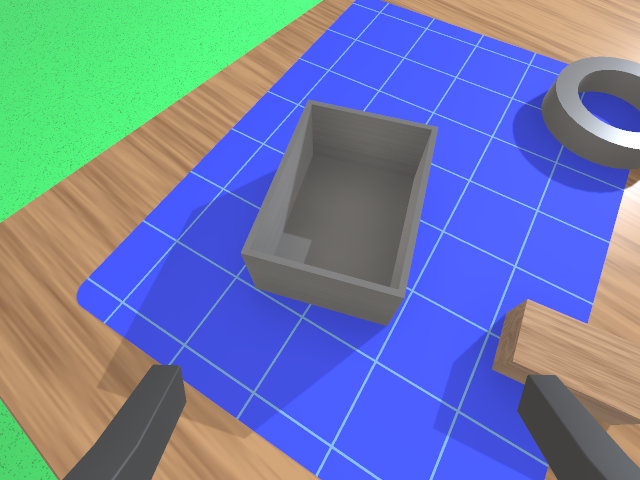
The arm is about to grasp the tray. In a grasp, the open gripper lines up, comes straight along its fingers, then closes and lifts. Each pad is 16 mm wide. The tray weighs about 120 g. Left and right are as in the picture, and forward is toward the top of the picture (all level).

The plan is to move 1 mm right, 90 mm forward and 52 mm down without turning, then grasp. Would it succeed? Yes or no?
No

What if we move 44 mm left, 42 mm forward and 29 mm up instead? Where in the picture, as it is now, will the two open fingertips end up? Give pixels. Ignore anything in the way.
(33, 229) and (388, 236)

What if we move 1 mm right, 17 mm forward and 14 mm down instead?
(205, 341) and (494, 349)

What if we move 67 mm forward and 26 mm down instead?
(226, 238) and (458, 244)

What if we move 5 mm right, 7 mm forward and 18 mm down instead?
(215, 370) and (506, 378)

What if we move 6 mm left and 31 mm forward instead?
(183, 293) and (484, 300)
